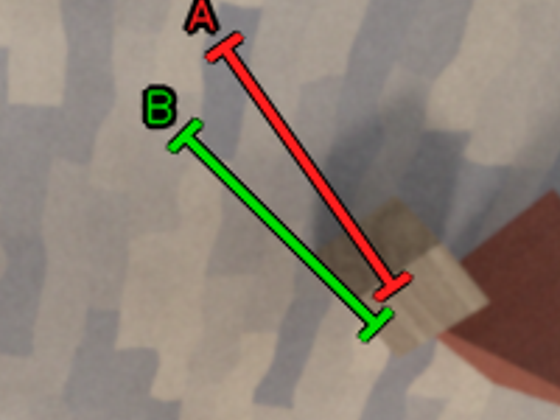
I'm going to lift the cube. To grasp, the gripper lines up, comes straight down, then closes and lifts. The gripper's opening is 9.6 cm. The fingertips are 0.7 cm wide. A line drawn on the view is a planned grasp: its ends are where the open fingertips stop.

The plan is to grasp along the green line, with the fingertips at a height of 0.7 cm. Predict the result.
It slips out of the fingers as they lift.
